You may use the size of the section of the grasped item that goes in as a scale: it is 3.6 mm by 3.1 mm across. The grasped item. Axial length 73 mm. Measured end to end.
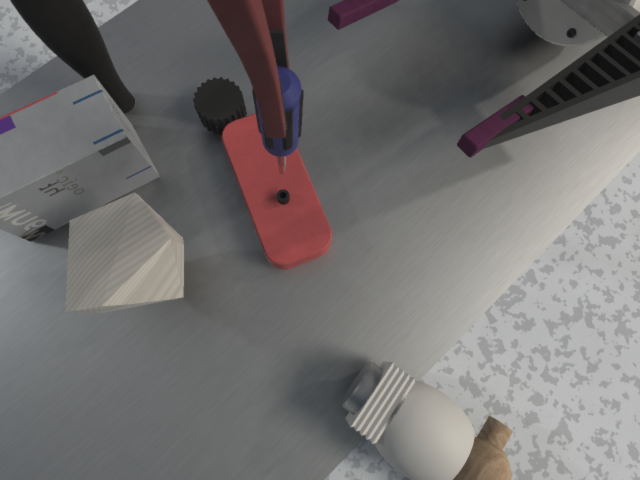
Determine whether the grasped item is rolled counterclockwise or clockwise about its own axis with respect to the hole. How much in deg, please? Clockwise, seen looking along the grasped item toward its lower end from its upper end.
Can't tell exactly from this view: somewhere between 27 degrees clockwise and 9 degrees counterclockwise. I'd look again from closer, or from another side.
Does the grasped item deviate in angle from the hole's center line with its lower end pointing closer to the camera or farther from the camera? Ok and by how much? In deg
4 degrees farther
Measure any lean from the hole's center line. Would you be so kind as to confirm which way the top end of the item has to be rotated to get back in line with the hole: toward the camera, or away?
Away
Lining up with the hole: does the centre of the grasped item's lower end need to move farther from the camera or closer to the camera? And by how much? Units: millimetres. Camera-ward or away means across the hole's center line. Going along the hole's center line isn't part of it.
0.2 mm closer
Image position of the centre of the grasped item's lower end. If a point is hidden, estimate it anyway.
[282, 171]
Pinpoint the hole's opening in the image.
[283, 195]
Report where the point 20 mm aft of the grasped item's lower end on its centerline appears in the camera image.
[281, 153]
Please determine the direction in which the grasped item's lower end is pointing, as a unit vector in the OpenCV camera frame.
[-0.07, 0.17, 0.98]
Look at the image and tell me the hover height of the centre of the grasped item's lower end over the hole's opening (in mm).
29.3
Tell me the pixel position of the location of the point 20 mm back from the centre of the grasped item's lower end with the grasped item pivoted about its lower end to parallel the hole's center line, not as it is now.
[279, 150]
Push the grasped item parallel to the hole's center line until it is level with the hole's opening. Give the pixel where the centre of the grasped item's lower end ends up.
[285, 194]
